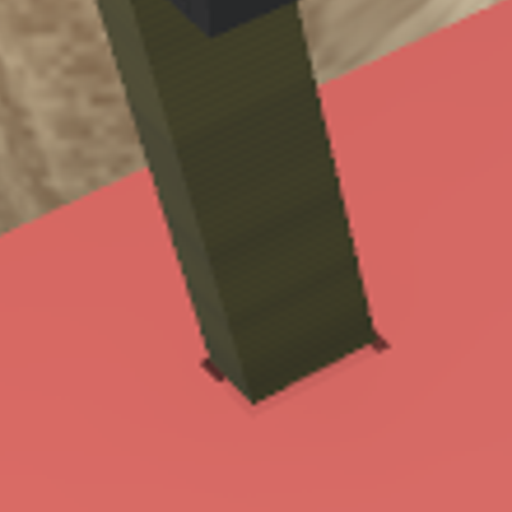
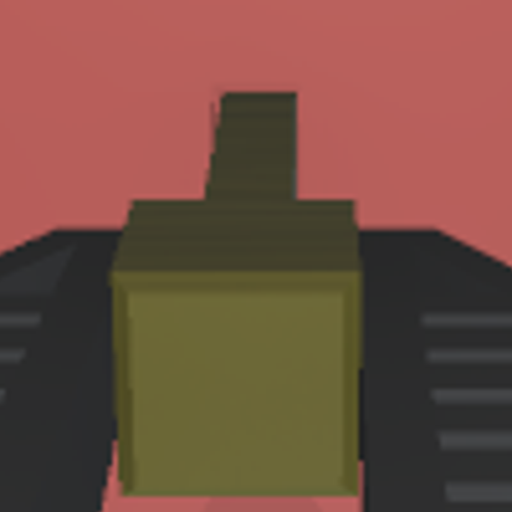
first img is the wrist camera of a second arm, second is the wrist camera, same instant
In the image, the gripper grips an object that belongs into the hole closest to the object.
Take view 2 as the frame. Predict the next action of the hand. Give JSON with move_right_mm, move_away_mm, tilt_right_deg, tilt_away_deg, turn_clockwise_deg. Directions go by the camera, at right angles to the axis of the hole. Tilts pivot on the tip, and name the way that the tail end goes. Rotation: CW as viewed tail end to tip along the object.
{"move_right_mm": -0.2, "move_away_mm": 0.0, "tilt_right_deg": 0, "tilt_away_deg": 0, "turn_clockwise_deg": 0}
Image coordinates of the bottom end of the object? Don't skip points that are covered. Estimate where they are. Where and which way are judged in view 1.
(293, 350)
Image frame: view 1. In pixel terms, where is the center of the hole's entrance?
(295, 354)
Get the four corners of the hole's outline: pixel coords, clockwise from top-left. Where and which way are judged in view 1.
(199, 362), (337, 293), (391, 346), (251, 418)
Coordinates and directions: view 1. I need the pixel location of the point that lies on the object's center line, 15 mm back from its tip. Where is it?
(239, 153)
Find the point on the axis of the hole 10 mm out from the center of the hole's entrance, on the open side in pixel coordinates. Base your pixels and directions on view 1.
(261, 226)
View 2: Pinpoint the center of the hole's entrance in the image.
(257, 150)
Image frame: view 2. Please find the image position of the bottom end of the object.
(259, 151)
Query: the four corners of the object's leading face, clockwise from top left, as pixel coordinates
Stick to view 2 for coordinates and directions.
(222, 92), (295, 92), (296, 210), (224, 210)
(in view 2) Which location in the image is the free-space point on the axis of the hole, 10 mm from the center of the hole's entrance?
(253, 191)
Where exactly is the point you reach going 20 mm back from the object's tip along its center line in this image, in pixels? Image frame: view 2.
(251, 236)
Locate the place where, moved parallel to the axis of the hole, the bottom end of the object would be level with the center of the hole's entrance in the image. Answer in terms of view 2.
(259, 151)
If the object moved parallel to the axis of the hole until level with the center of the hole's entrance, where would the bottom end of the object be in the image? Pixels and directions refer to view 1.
(293, 352)
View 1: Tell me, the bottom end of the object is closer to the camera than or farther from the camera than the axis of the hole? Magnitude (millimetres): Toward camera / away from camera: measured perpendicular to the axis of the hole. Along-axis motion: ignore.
0.2 mm farther
